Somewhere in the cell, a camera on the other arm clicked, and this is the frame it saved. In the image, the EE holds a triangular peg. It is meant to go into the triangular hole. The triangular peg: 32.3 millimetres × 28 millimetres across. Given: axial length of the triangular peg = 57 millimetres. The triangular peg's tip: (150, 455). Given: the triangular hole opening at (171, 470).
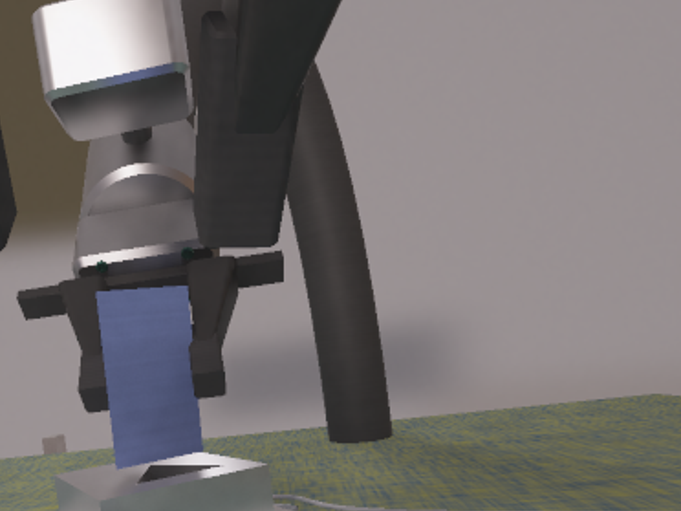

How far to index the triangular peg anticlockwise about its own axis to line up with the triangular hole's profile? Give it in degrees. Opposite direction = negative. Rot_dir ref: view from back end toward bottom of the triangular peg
-2

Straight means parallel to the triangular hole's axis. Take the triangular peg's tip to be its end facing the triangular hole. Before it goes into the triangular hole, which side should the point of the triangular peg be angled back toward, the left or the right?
It should be angled back toward the right.

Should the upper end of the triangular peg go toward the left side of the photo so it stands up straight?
Yes

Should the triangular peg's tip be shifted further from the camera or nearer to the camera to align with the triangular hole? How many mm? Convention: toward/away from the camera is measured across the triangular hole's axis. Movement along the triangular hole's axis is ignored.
Can't tell exactly from this view: probably between 13 mm nearer and 2 mm further. A closer look or another angle would help.
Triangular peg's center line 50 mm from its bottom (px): (134, 311)
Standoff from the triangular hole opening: 5 mm
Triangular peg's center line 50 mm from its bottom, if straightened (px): (131, 313)
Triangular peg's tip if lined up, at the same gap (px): (169, 455)
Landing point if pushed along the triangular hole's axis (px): (152, 470)
